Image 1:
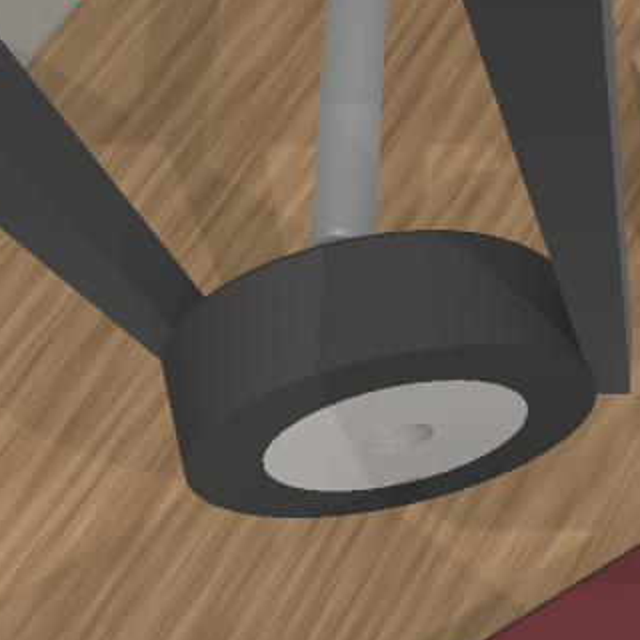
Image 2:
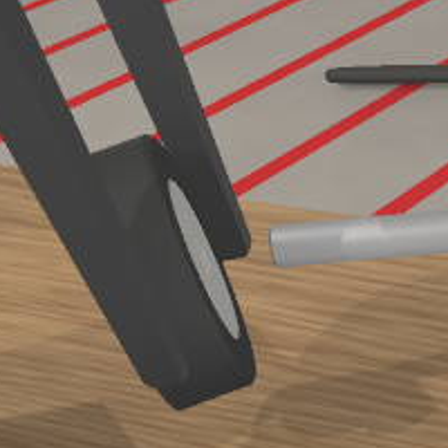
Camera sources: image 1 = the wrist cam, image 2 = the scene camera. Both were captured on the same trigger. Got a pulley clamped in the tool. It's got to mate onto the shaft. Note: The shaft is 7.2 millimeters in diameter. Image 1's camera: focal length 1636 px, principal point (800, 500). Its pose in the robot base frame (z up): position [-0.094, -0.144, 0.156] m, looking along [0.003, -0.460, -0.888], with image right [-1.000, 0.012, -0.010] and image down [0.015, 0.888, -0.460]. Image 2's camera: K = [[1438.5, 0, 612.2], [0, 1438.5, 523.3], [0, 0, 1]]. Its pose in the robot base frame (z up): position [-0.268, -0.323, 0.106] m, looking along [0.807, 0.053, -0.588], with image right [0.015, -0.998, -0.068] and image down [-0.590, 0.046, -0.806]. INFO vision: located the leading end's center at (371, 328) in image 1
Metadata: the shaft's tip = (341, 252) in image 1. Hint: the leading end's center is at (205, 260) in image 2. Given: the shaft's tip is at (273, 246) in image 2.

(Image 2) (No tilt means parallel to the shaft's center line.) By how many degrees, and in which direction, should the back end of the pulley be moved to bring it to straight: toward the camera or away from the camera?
7°, away from the camera

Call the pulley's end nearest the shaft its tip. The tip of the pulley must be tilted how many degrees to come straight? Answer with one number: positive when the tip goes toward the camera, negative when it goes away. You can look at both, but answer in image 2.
+7°

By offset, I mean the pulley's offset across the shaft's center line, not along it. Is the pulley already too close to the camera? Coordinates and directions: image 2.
Yes

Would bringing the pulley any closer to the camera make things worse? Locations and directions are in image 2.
Yes

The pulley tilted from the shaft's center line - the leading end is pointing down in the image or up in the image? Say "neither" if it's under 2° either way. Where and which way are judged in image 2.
up
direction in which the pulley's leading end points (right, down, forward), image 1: [-0.29, -0.92, 0.27]
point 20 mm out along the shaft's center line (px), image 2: (157, 256)
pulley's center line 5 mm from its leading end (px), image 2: (177, 270)
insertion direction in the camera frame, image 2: [1.00, -0.09, 0.00]
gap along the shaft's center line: 11.0 mm
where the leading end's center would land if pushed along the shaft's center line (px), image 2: (269, 254)
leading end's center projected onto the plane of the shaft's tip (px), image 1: (375, 247)

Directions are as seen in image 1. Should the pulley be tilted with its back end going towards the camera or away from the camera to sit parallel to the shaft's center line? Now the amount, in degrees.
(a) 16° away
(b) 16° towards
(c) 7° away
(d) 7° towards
d

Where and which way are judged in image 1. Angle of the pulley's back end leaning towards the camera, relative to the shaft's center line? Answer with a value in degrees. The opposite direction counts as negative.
-7
